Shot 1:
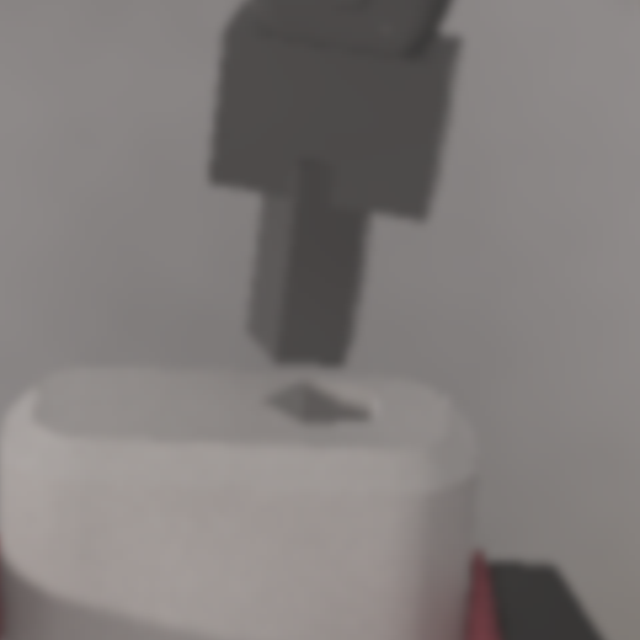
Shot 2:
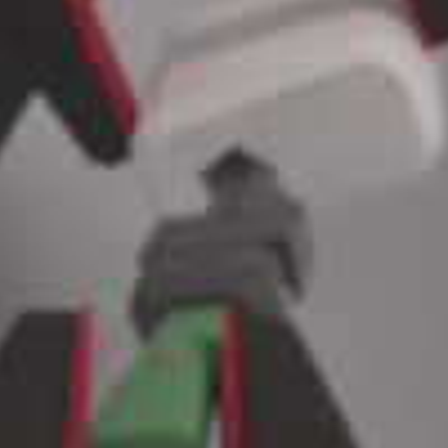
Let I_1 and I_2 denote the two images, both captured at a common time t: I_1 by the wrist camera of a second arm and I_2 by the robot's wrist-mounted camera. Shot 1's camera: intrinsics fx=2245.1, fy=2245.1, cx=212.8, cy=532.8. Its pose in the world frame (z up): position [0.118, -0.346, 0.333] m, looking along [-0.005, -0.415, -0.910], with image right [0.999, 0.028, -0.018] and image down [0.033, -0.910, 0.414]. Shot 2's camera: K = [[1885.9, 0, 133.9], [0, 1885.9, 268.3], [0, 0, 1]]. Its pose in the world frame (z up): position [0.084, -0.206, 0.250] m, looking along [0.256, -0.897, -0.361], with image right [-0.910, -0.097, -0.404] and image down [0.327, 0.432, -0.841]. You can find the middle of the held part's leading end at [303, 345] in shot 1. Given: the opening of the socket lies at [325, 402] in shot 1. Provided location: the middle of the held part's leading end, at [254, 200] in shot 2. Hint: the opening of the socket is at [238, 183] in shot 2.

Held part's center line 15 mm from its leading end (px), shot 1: [328, 157]
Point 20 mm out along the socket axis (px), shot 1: [338, 142]
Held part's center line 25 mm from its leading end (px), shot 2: [218, 281]
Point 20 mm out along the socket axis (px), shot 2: [228, 256]
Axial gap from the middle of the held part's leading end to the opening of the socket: 4.1 mm
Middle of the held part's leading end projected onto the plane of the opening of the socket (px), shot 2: [256, 186]
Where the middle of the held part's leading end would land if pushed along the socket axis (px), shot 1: [300, 396]
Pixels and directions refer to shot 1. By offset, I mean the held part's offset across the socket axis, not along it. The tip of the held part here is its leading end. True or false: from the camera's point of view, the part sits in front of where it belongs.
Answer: False
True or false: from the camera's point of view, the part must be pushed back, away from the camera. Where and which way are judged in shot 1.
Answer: False
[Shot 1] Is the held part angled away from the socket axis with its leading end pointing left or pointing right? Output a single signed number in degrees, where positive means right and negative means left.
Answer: -4
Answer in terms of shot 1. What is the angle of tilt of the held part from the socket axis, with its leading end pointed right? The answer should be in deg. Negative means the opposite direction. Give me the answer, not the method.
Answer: -4
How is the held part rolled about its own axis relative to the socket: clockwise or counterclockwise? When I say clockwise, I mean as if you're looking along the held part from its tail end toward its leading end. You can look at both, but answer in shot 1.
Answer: Clockwise
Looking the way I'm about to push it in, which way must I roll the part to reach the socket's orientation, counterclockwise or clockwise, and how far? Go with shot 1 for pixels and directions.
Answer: Counterclockwise, 11°.
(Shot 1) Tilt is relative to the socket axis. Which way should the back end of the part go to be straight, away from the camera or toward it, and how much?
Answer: Away from the camera, 6 degrees.
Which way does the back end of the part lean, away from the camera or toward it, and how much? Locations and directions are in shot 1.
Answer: Toward the camera, 6 degrees.
